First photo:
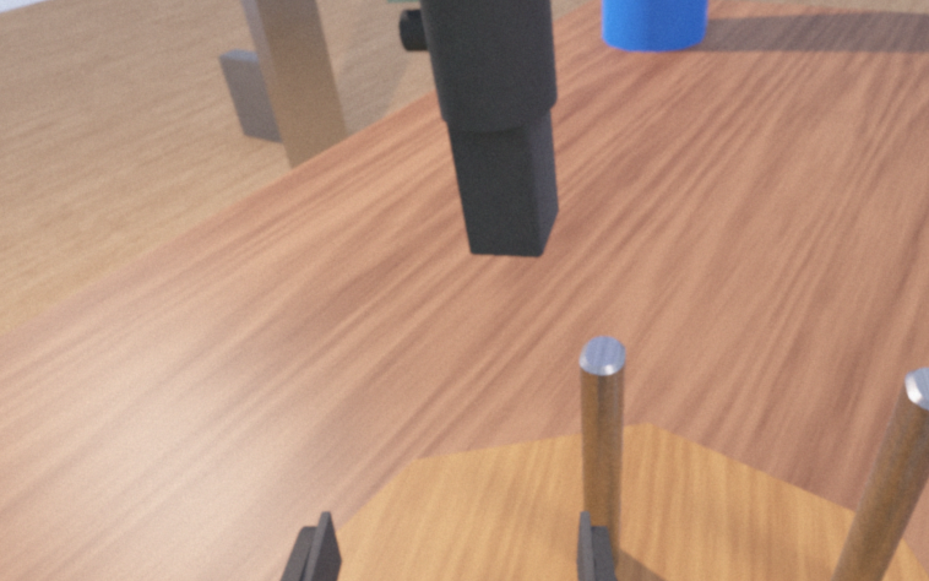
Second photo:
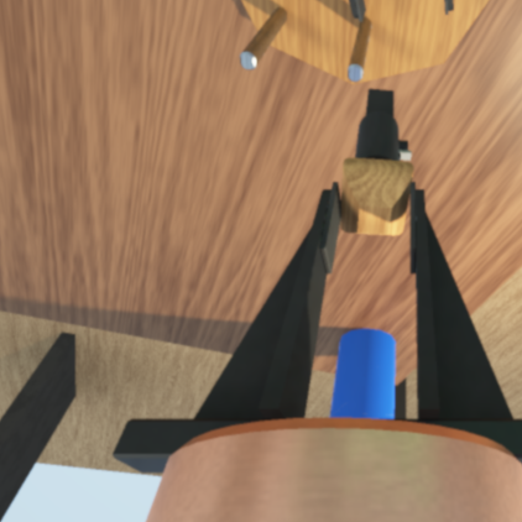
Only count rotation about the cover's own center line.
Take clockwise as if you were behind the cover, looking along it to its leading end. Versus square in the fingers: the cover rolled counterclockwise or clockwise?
clockwise
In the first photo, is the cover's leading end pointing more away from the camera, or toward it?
away
